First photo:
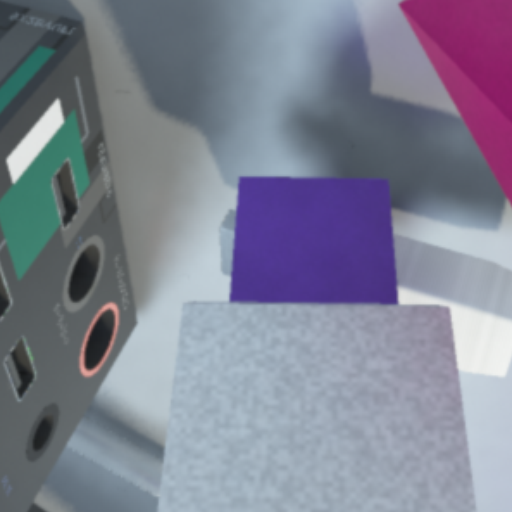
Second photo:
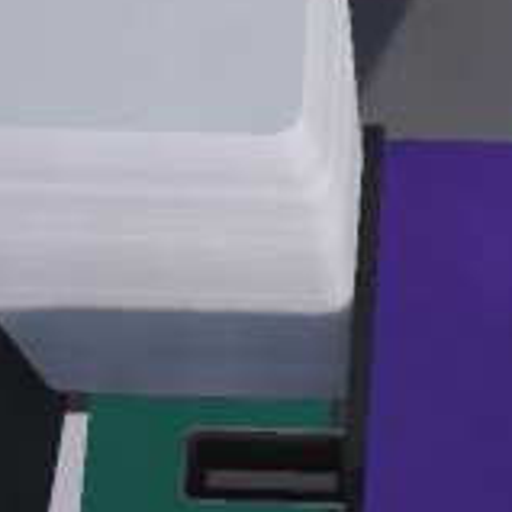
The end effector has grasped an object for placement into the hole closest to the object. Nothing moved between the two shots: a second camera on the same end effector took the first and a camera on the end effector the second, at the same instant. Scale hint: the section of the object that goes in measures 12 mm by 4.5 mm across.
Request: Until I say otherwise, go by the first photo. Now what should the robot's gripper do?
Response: It's lined up and straight, so push it straight in.
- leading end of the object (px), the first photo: (225, 241)
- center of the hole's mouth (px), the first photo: (65, 194)
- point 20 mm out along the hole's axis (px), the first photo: (172, 226)
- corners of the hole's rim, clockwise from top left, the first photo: (67, 158), (79, 208), (64, 230), (51, 179)
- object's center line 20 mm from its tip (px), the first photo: (341, 276)
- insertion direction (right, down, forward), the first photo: [-0.95, -0.25, 0.20]
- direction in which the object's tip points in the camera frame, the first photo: [-0.95, -0.25, 0.21]
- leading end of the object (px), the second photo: (230, 364)
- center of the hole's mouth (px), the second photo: (271, 466)
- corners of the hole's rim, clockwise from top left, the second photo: (188, 429), (358, 434), (355, 503), (183, 498)
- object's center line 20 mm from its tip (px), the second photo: (190, 261)
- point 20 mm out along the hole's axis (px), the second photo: (247, 401)
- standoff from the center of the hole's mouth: 29.5 mm
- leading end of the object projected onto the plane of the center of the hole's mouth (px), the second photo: (269, 467)
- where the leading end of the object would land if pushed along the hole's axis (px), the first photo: (65, 194)
